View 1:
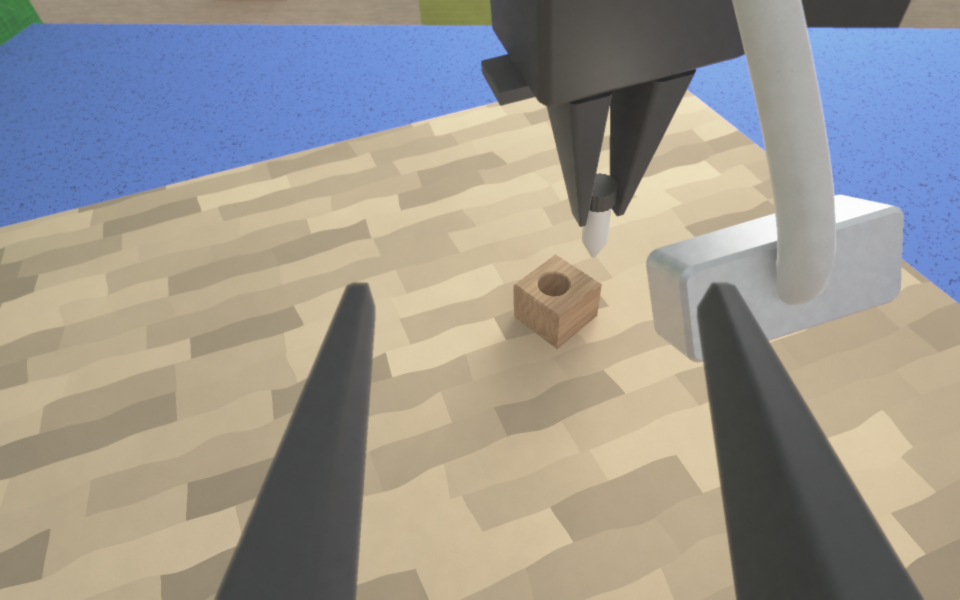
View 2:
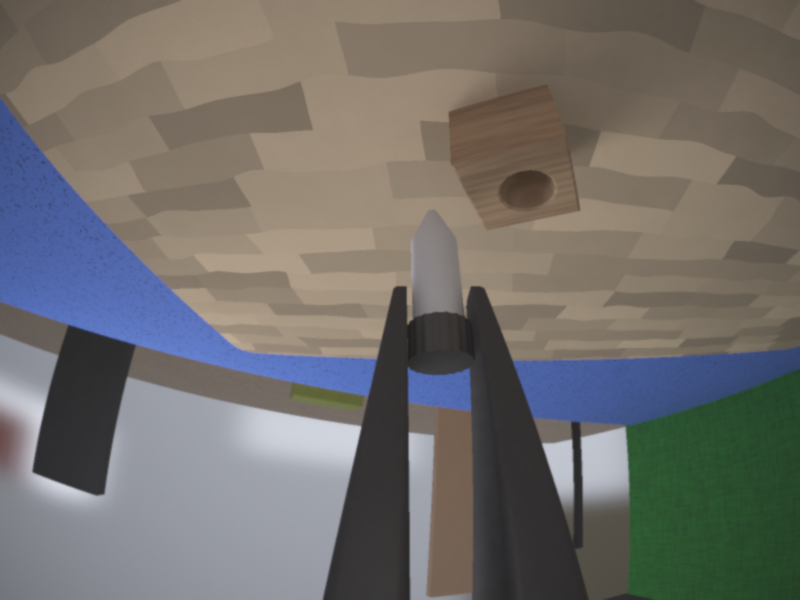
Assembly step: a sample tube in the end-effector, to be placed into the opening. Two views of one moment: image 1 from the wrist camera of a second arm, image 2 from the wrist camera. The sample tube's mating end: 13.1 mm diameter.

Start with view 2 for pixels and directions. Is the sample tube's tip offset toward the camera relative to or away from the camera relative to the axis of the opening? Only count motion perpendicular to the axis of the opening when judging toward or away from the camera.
away
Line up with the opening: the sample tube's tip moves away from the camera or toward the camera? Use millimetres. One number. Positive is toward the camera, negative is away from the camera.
6.3
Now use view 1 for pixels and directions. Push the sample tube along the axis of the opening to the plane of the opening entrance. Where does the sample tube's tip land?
[593, 255]
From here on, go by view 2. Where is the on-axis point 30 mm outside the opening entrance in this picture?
[542, 282]
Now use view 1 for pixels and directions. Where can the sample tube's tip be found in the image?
[593, 255]
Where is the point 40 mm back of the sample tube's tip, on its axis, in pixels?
[598, 197]
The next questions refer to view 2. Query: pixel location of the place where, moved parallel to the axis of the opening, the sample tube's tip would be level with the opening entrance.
[432, 212]
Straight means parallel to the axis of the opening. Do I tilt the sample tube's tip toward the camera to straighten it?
Yes.
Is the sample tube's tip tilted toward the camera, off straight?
No.
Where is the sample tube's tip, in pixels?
[432, 213]
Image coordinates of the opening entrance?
[527, 192]
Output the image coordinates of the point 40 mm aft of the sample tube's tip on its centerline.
[439, 333]
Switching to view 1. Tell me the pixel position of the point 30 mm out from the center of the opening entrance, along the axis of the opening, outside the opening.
[556, 239]
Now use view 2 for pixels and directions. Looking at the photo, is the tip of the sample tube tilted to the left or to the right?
To the left.
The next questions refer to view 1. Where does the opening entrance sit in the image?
[553, 283]
